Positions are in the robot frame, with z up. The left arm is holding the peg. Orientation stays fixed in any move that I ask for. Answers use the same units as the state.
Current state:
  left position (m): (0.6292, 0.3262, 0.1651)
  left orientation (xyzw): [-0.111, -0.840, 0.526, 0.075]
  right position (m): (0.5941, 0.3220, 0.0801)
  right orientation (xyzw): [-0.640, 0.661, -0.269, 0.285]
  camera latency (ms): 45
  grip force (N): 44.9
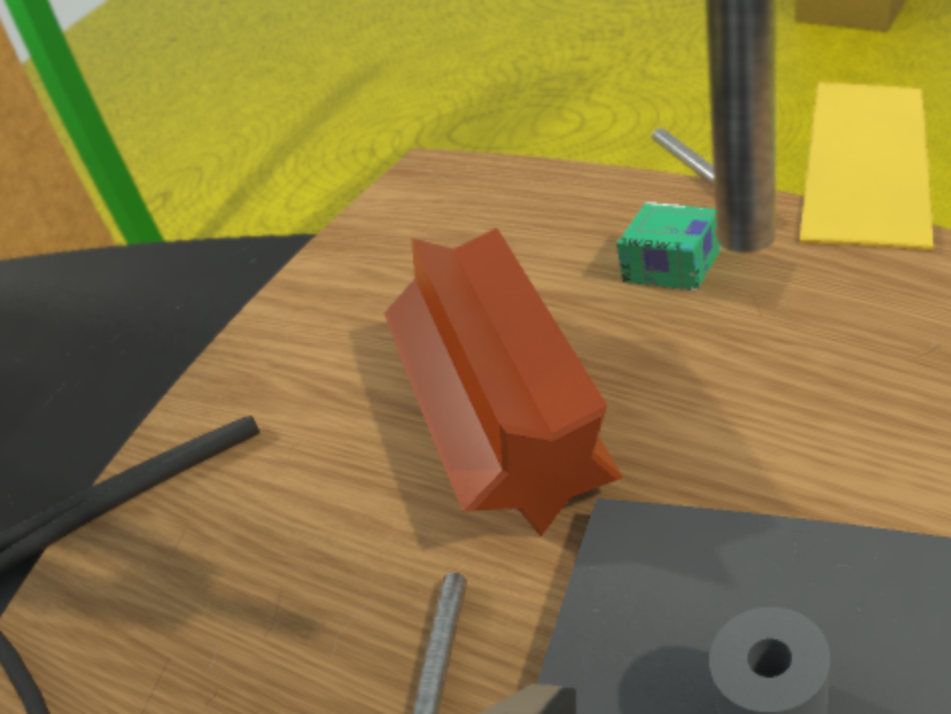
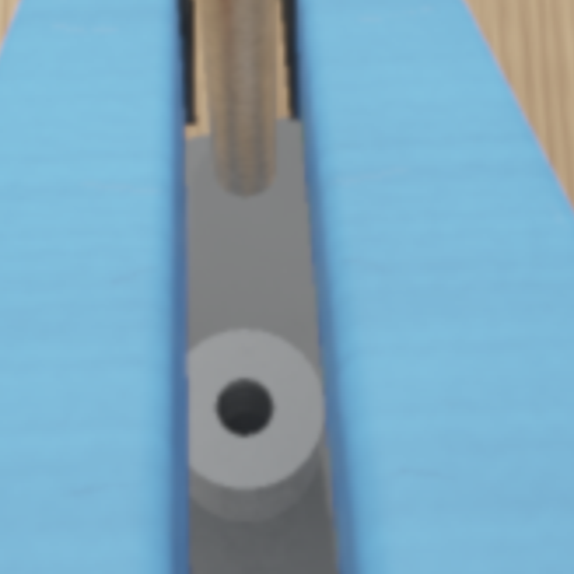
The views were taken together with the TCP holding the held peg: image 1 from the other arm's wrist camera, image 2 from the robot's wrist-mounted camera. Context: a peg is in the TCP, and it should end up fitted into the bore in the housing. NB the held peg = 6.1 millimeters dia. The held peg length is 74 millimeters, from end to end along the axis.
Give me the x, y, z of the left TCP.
(0.6292, 0.3262, 0.1651)

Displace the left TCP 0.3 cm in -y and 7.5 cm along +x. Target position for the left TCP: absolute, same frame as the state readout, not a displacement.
(0.7042, 0.3232, 0.1651)
